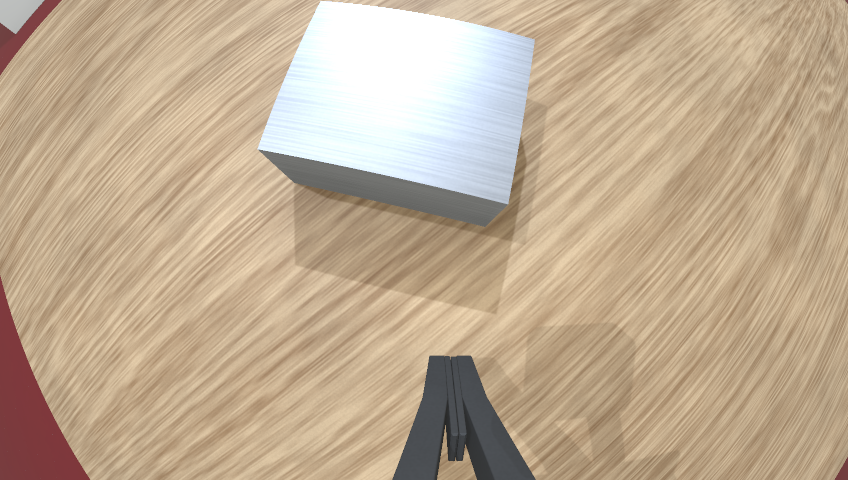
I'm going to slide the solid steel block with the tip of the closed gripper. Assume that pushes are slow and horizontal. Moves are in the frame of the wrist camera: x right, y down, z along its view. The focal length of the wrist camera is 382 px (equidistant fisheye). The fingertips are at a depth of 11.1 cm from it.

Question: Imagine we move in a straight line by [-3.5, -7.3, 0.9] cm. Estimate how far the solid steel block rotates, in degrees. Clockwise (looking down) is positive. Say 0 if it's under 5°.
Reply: 20

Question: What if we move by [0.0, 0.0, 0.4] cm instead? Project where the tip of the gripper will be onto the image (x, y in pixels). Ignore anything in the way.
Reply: [448, 364]
